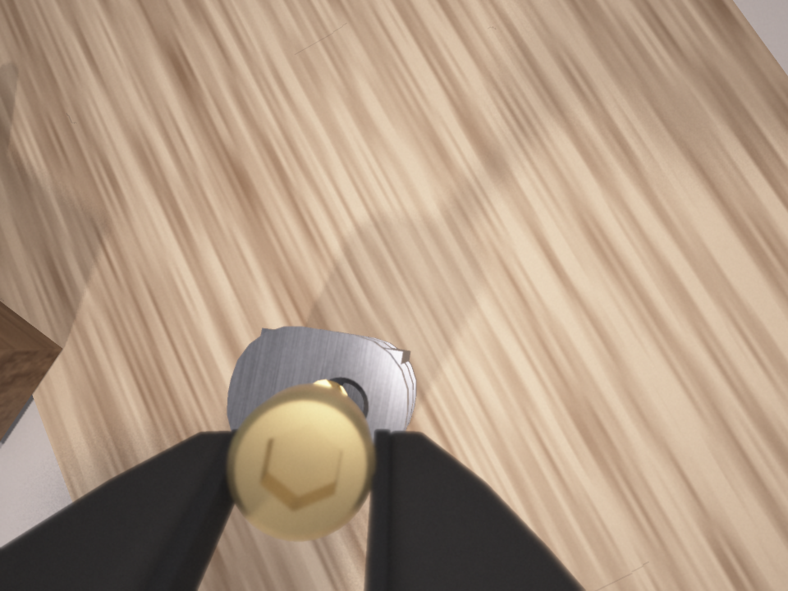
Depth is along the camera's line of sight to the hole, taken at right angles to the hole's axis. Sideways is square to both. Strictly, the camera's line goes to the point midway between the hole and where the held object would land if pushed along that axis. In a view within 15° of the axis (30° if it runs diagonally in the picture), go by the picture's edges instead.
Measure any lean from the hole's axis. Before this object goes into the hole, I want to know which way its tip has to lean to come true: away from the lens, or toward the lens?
Toward the lens
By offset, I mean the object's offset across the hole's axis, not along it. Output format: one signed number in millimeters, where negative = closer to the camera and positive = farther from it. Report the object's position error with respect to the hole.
1.9
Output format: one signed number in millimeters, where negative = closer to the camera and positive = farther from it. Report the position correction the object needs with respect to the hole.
-1.9
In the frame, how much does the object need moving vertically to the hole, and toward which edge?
2.3 mm, toward the bottom edge
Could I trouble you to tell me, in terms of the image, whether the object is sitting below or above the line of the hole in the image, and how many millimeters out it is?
Above, 2.3 mm
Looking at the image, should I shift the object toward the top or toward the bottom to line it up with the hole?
Shift it toward the bottom of the image.
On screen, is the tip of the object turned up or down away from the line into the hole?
up
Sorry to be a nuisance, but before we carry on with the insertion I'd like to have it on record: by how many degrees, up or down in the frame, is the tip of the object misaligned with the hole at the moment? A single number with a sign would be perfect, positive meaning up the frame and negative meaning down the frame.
+6°
